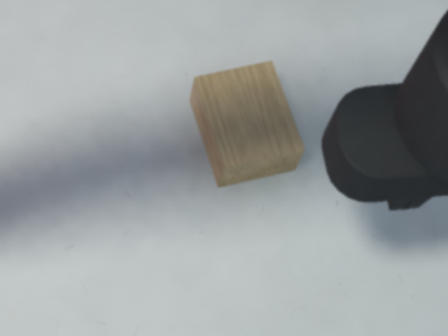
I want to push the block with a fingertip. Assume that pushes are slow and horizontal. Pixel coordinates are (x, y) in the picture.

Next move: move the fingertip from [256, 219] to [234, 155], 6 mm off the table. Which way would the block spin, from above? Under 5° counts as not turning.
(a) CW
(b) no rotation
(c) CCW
a
